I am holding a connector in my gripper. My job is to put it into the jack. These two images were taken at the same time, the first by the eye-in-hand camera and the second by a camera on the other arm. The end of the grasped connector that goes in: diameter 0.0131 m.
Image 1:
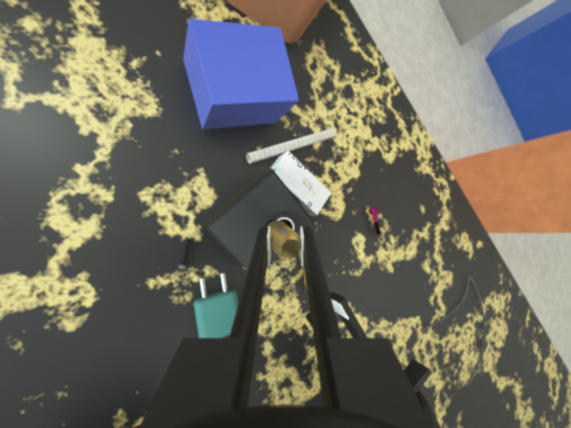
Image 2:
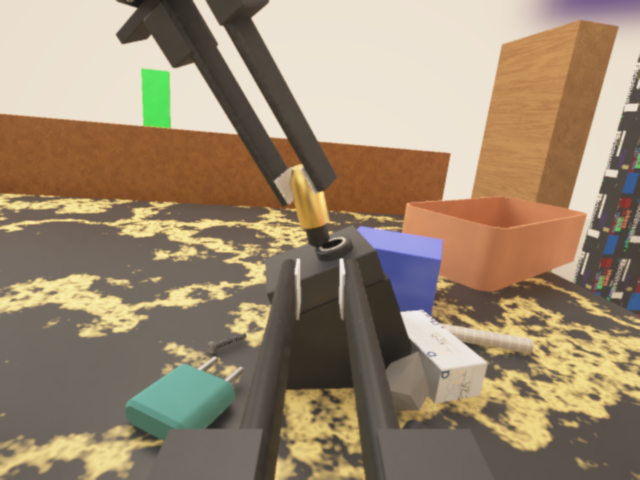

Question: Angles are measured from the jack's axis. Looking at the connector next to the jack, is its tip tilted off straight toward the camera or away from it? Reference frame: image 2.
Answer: Its tip is tilted off away from the camera.
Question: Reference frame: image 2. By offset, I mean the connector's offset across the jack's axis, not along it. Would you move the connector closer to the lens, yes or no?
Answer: Yes
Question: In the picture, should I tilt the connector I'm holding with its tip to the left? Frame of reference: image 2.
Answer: No
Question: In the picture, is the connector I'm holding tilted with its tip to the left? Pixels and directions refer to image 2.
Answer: Yes
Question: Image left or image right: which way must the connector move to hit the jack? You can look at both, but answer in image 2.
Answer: Image right
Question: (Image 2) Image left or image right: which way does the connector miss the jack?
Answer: Image left
